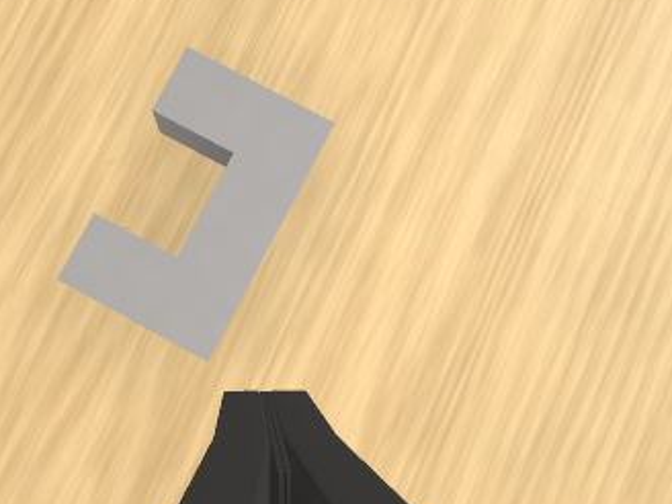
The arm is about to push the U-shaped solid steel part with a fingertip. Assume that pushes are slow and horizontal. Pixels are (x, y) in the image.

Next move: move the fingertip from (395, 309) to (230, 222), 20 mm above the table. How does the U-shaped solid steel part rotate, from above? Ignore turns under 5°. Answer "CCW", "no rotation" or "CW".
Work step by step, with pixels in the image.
In the image, it goes mostly left.
The center of mass is at (208, 211).
The push's line passes through the center of mass.
Pushing left, through the center of mass, slides it with almost no turn.
Answer: no rotation
